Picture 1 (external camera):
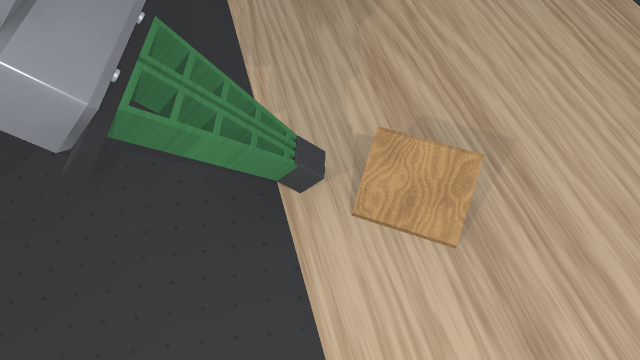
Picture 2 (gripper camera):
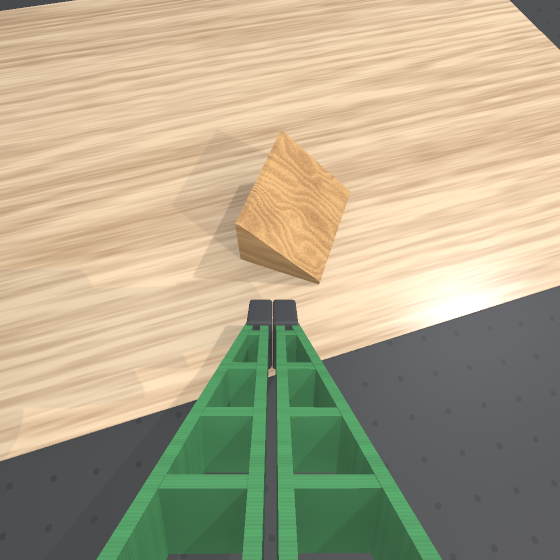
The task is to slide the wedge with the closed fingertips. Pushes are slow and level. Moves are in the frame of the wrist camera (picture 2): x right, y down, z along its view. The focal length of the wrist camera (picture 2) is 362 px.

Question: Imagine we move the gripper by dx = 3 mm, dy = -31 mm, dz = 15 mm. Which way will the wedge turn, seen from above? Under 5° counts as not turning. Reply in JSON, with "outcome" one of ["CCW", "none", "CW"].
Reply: {"outcome": "none"}

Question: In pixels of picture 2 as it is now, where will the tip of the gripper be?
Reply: (280, 246)

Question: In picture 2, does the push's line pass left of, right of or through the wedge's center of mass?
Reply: Through it

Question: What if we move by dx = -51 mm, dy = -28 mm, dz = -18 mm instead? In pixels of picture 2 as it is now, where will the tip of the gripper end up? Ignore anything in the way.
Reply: (124, 247)

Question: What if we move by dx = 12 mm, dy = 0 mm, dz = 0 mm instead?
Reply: (303, 321)

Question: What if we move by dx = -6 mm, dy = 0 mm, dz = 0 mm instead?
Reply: (256, 321)

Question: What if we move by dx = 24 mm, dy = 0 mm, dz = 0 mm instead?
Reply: (332, 321)
